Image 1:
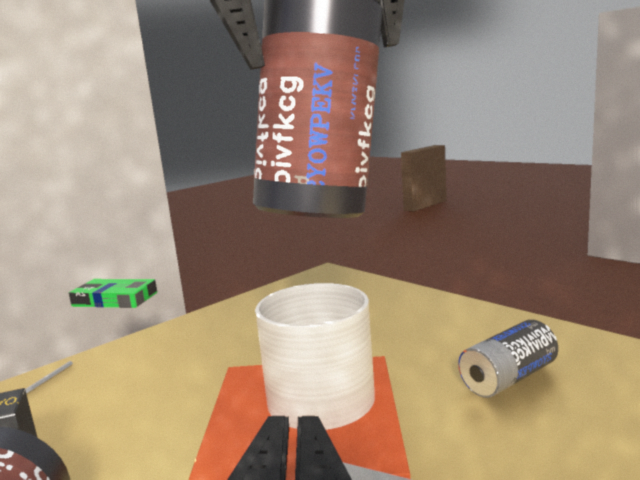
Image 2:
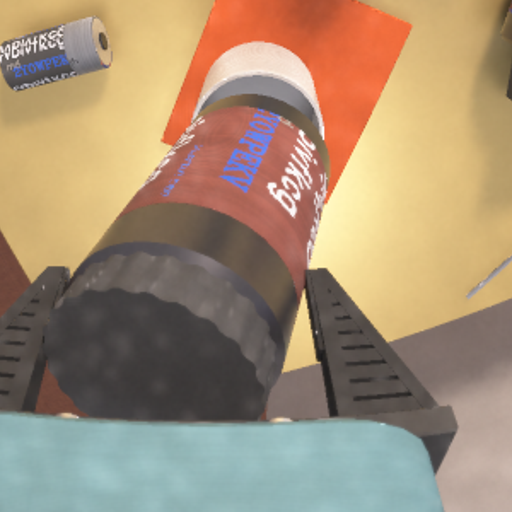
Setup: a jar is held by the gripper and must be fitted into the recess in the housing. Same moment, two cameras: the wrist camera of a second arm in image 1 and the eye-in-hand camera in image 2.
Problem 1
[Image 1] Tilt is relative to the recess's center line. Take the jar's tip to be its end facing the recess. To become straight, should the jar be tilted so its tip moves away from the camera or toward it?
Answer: It should be tilted so its tip moves away from the camera.
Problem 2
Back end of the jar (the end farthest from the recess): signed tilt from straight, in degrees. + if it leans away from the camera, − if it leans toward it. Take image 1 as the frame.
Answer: 6°
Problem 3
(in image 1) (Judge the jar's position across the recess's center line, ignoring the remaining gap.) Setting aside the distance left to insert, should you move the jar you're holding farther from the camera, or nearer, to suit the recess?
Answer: Farther
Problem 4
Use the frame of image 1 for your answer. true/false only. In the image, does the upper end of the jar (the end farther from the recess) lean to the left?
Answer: false
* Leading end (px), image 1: [308, 211]
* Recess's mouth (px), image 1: [311, 302]
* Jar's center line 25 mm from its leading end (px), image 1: [312, 155]
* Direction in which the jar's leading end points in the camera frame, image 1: [-0.07, 0.99, 0.15]
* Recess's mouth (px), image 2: [257, 136]
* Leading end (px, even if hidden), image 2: [255, 162]
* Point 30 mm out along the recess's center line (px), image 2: [255, 165]
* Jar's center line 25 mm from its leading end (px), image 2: [238, 199]
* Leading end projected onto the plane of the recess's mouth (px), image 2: [257, 115]
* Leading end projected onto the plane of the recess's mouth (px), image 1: [317, 308]
